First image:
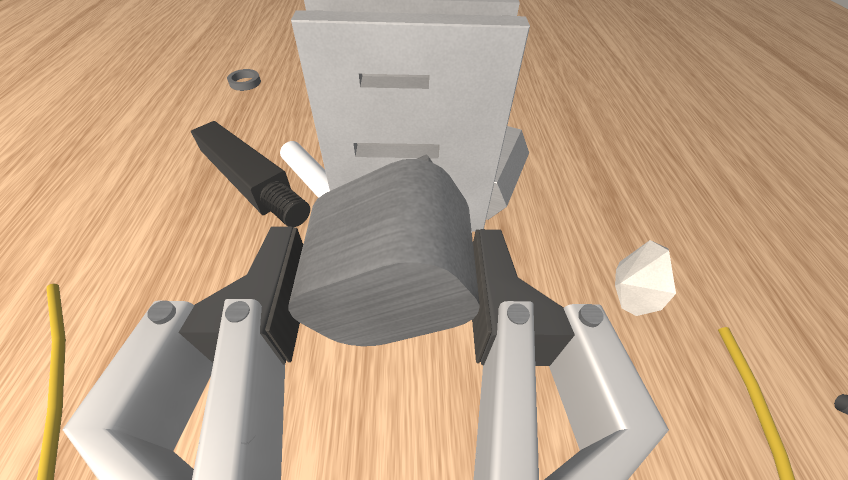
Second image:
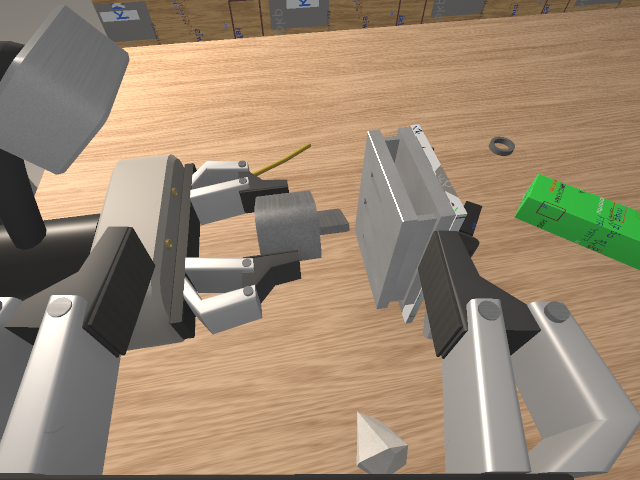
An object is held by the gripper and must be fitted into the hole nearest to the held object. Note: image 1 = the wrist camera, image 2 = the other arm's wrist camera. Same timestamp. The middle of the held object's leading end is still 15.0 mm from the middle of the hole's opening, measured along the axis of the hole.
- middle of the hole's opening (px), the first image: (396, 150)
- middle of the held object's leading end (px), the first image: (393, 175)
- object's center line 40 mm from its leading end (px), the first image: (386, 285)
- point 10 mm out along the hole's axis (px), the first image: (395, 170)
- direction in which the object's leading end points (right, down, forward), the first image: [-0.01, -0.78, 0.62]
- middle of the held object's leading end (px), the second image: (344, 219)
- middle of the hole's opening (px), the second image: (370, 219)
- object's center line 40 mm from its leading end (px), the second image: (273, 228)
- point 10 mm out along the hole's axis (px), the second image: (353, 221)
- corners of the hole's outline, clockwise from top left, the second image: (364, 197), (377, 235), (376, 242), (363, 204)
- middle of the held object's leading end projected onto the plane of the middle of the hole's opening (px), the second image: (370, 215)
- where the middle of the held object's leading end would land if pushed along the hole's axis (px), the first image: (395, 145)
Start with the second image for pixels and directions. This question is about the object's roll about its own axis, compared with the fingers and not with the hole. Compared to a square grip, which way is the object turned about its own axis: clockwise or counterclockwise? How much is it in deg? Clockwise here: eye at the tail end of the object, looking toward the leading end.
counterclockwise, 30.7 degrees
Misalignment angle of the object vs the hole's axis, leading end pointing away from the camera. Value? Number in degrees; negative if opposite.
-0.7
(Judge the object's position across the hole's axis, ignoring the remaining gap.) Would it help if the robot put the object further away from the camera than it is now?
Yes
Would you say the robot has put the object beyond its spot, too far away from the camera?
No
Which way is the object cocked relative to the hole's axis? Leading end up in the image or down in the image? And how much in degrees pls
up, 0.6 degrees
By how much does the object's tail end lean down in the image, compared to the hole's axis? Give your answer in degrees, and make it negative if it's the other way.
0.6
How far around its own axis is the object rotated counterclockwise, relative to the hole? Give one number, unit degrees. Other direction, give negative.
30.7
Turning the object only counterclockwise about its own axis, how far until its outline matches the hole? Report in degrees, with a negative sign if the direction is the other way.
-30.7
